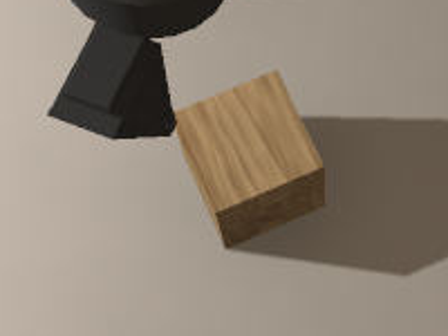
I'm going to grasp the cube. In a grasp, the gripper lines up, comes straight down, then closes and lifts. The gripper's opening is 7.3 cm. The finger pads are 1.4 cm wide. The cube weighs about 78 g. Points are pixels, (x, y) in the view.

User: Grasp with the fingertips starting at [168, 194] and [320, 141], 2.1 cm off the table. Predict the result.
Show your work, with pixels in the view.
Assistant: Way in: clear.
The fingers overlap it by 3.0 cm from their tips.
Width at the pads: 5.1 cm
Once gripped, the pads press on it head-on.
Weight: about 78 g
Center of mass: [250, 161], 0.1 cm horizontally from the middle of where it's gripped
The pads can hold that.
Answer: It's held firmly, and lifts cleanly.
